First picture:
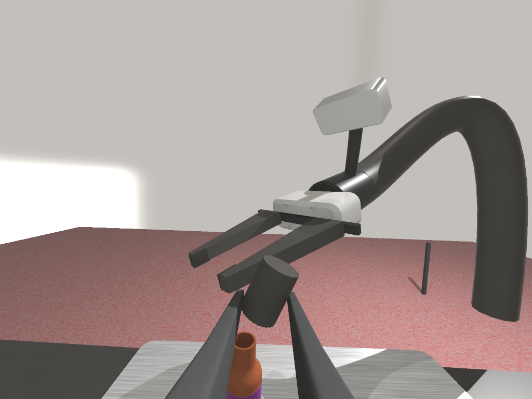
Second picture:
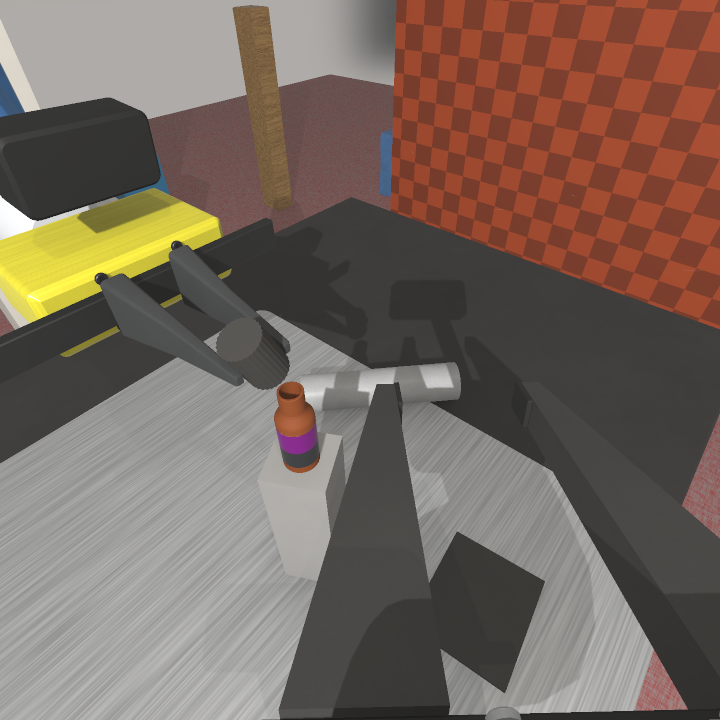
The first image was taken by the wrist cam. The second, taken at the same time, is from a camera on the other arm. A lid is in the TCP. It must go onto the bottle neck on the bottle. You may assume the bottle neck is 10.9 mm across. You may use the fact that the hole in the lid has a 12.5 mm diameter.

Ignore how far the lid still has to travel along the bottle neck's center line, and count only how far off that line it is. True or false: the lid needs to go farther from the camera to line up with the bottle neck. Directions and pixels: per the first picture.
True
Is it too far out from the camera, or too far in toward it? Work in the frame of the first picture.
Too far in toward the camera, 2.7 mm.
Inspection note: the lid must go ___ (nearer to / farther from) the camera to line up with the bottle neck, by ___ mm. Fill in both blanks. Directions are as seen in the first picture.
Farther from, 2.7 mm
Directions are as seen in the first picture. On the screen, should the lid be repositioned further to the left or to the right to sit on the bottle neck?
It should be repositioned further to the left.
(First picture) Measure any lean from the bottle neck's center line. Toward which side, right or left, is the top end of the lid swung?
right
